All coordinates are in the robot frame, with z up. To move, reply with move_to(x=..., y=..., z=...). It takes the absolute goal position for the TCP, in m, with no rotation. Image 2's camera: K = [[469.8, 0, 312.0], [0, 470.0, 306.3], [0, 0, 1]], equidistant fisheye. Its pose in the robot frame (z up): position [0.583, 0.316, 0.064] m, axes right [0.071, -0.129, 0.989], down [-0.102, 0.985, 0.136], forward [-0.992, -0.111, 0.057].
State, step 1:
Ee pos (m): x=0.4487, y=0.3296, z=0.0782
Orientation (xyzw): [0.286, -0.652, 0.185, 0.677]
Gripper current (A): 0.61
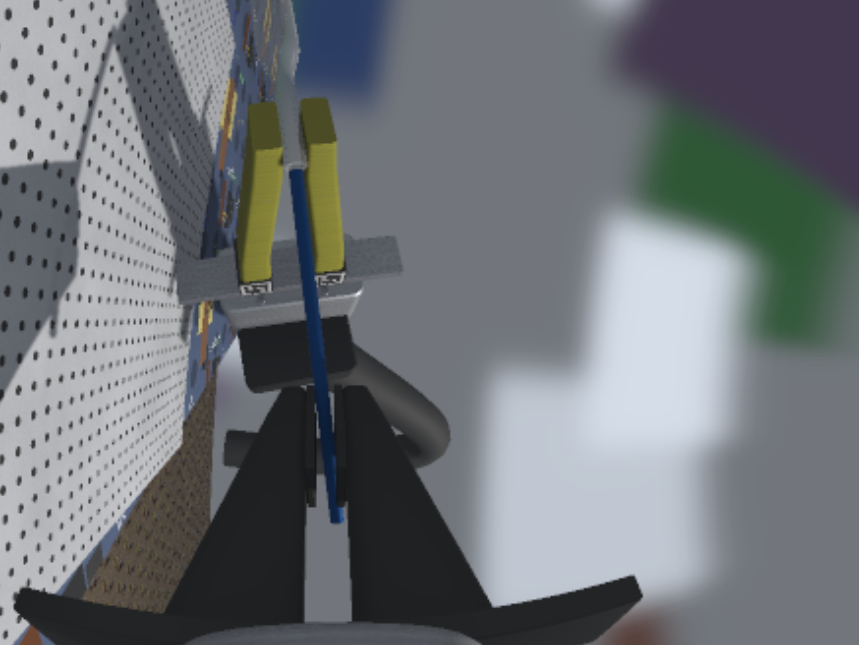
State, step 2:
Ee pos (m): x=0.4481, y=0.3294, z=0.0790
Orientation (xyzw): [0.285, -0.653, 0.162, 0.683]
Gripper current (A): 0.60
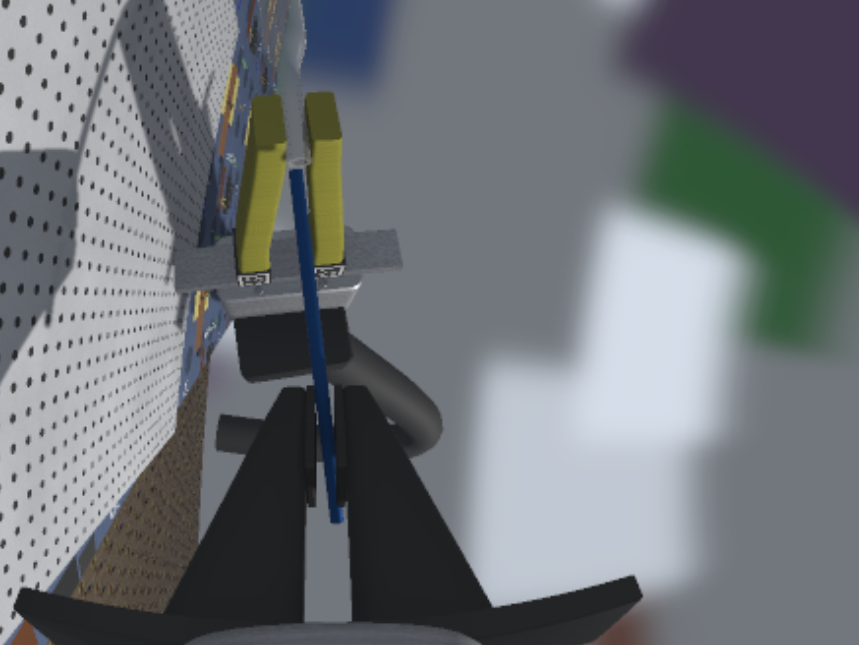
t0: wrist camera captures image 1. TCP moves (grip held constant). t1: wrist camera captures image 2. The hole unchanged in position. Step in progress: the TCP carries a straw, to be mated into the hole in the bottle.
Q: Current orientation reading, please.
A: [0.285, -0.653, 0.162, 0.683]
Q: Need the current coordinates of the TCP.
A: x=0.4481, y=0.3294, z=0.0790
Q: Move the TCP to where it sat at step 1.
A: move_to(x=0.4487, y=0.3296, z=0.0782)
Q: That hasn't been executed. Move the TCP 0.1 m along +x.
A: move_to(x=0.5481, y=0.3294, z=0.0790)
